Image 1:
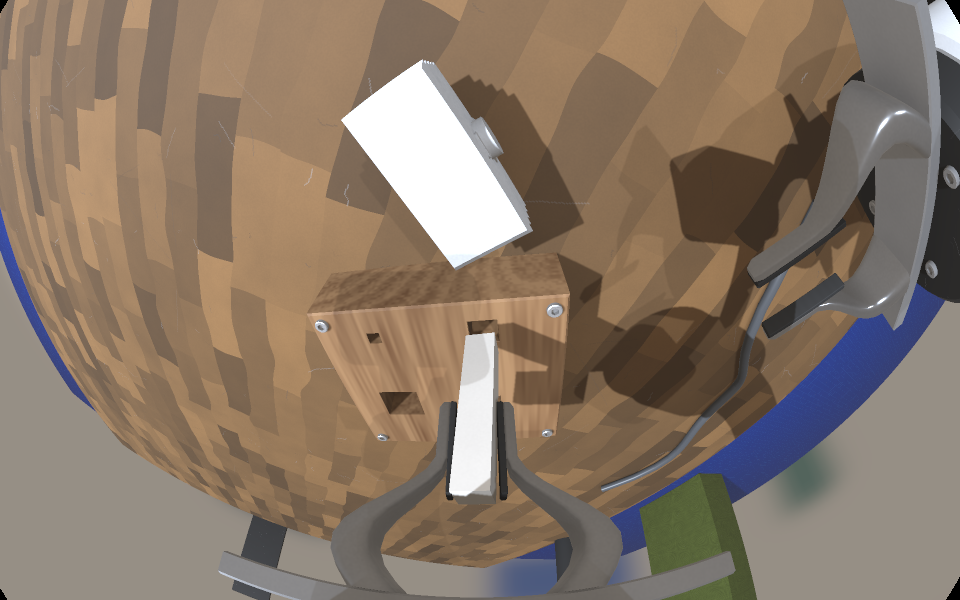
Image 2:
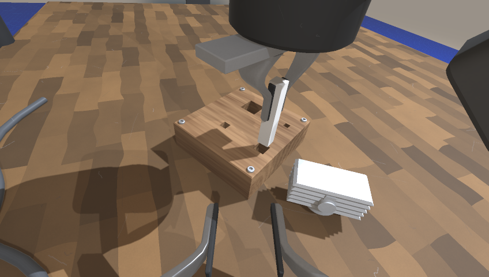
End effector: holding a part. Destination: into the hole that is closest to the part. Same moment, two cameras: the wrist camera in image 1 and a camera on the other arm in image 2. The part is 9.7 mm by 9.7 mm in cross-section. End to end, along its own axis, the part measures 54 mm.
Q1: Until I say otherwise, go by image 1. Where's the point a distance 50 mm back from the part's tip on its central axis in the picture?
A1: [474, 482]
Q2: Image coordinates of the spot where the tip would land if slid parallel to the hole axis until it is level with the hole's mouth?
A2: [482, 327]
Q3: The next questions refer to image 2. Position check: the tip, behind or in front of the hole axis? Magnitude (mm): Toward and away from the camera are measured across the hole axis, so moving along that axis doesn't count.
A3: in front, 1.0 mm
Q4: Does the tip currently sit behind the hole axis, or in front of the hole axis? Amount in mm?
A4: in front, 1.0 mm
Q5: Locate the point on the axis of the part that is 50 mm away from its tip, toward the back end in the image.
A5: [278, 86]
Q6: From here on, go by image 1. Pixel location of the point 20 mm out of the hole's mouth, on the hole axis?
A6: [483, 373]
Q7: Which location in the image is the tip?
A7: [482, 344]
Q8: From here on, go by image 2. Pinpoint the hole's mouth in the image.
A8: [261, 147]
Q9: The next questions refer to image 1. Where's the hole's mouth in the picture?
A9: [483, 332]
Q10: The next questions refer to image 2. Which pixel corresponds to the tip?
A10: [265, 141]
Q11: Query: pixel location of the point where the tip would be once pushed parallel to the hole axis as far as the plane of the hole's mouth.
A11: [263, 149]
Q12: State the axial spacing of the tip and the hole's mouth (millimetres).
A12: 8.9 mm
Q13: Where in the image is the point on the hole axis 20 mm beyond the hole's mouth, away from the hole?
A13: [265, 129]
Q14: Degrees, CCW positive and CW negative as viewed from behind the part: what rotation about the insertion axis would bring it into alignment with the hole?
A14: -4°
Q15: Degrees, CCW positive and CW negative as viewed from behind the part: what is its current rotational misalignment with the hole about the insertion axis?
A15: 4°
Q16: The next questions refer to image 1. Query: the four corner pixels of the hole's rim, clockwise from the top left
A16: [467, 322], [497, 319], [499, 341], [471, 343]
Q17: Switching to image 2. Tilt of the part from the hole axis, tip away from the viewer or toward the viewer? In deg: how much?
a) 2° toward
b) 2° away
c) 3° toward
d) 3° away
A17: a
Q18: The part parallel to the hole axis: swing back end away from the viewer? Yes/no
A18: no
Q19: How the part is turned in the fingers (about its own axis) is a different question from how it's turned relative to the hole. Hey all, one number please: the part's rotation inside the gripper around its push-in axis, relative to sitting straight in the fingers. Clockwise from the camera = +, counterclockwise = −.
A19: -11°
